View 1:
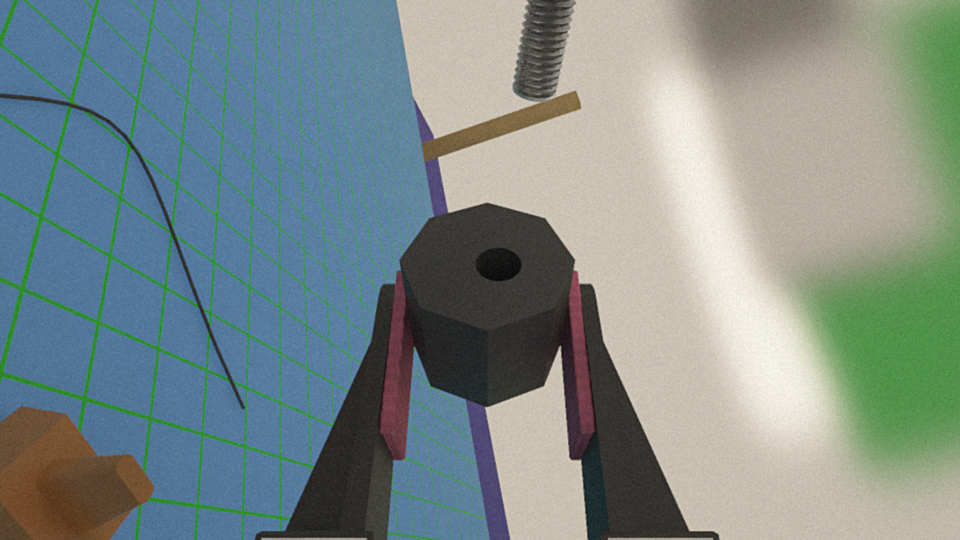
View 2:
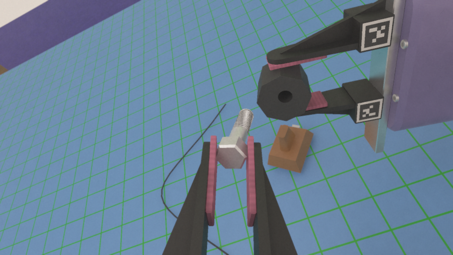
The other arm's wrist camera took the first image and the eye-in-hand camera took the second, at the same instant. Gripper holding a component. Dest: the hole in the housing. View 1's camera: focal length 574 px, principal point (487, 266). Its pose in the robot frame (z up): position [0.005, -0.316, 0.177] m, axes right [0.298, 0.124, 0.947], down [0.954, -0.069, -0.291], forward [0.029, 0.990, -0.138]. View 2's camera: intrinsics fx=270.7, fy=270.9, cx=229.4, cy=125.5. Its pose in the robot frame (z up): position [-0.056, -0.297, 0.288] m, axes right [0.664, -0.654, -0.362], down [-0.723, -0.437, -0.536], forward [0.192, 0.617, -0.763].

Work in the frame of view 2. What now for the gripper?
Swing the component's back end 7 deg right and 6 deg farther from the camera, pivoting on its tip. Move the component 20.9 mm right and 2.8 mm farther from the camera. Then slide it straight in.
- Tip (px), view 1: (533, 92)
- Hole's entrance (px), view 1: (498, 264)
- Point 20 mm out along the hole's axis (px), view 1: (500, 174)
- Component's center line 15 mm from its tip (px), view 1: (550, 2)
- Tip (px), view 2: (246, 115)
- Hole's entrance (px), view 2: (285, 96)
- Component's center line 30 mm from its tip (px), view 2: (233, 149)
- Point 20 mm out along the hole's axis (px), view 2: (286, 117)
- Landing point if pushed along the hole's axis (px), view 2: (249, 92)
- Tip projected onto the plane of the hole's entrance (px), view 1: (527, 192)
